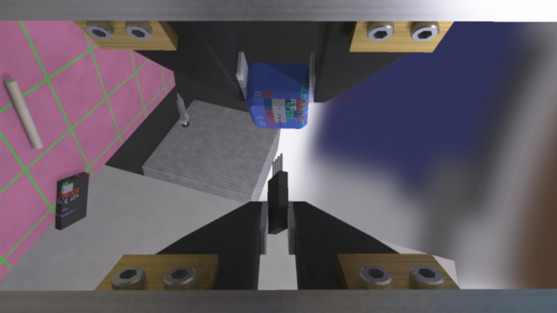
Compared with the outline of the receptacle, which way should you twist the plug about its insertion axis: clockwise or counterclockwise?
Twist it counterclockwise.
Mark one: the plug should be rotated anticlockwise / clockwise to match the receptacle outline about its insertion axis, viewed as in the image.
anticlockwise
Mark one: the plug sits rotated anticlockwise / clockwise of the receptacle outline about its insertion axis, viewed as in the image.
clockwise
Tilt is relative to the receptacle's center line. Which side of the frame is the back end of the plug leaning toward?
Right
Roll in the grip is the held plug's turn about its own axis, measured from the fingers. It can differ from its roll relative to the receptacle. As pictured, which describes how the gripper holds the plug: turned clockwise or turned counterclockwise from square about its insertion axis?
It's held turned clockwise from square.
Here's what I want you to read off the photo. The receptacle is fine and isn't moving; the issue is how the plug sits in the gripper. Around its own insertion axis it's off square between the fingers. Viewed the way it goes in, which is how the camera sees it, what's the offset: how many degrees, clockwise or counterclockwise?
22 degrees clockwise
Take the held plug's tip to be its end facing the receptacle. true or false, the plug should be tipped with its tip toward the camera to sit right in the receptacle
true
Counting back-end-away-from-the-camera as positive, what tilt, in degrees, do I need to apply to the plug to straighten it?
9 degrees
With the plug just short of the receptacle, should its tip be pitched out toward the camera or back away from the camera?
Out toward the camera
